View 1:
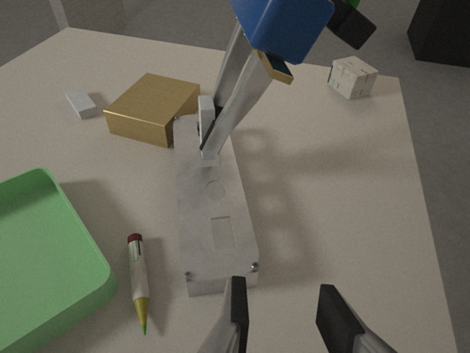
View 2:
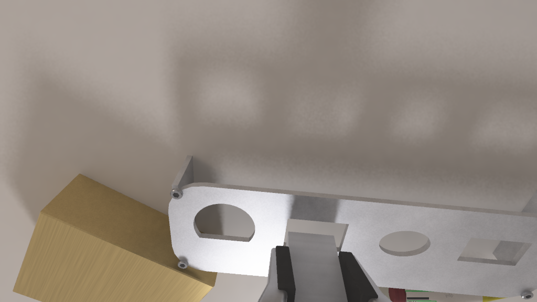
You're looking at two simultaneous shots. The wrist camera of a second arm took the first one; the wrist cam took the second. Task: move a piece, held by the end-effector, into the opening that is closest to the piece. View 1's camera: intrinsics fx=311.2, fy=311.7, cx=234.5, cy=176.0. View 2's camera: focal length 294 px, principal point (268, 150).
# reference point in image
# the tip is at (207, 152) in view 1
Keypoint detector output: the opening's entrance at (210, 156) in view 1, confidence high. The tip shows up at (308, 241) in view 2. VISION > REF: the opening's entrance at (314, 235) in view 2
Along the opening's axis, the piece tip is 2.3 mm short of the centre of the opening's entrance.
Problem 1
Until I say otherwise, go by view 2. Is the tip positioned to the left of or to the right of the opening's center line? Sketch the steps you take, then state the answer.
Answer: Tip at (308, 241), opening at (314, 235)
Gap along the axis ≈ 2.3 mm
Pushed straight in, it lands at (308, 238)
Its miss has a component of 6.5 px to the left
Scale that way ≈ 1.9 px/mm
Offset = 6.5 / 1.9 = 3.4 mm
So: Left
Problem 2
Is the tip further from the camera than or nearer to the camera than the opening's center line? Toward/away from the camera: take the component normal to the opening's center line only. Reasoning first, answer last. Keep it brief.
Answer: View 2: tip at (308, 241), opening at (314, 235)
View 1: tip at (207, 152), opening at (210, 156)
Let g be the gap along the axis, d the offset away from view 2's camera, and s the offset to the right in view 2
s ≈ -3.4 mm
In view 2 it looks 2.6 mm out along the axis: 0.73 g + 0.68 d + 0.01 s = 2.6
In view 1 it looks -2.5 mm across the axis (right is positive): -0.94 d + 0.34 s = -2.5
Solving: g = 2.3 mm, d = 1.4 mm
So: Further
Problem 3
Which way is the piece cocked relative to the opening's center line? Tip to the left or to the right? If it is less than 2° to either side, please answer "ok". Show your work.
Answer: Tip at (308, 241)
30 mm back along its center line: (314, 294)
If it were straight, that would be at (314, 294)
The difference has a component of 0.1 px to the right
At about 2.31 px/mm, that's 0.1 / 2.31 = 0.0 mm
Its rear end leans asin(0.0 / 30) = 0° that way
So: ok
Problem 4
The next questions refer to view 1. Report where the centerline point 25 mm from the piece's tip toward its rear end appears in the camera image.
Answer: (207, 133)
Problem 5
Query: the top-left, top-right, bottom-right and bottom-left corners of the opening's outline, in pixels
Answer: (198, 147), (218, 145), (222, 165), (201, 167)
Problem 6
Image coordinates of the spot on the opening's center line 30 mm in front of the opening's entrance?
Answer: (209, 133)
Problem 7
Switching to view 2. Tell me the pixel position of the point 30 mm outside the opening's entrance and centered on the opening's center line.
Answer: (321, 287)
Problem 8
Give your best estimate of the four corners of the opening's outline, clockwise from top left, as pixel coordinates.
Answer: (287, 218), (348, 224), (340, 251), (283, 246)
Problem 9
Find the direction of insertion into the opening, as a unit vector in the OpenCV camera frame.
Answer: [0.04, -0.51, 0.86]
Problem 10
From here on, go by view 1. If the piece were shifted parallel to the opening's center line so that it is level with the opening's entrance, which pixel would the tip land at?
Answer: (207, 154)
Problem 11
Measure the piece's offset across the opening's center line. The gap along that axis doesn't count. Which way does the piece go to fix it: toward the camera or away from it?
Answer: Toward the camera, 2.8 mm.
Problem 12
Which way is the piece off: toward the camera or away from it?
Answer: Away from the camera, 2.8 mm.
